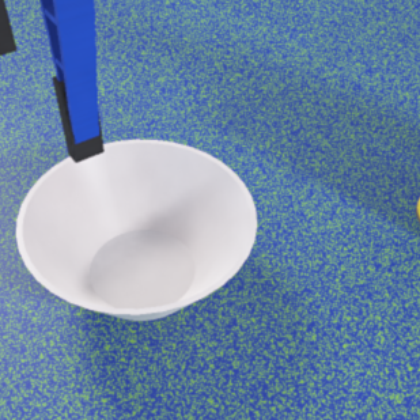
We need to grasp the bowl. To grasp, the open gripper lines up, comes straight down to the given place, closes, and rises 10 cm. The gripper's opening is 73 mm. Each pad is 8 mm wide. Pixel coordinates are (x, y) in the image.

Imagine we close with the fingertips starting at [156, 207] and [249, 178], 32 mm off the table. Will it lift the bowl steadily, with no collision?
No
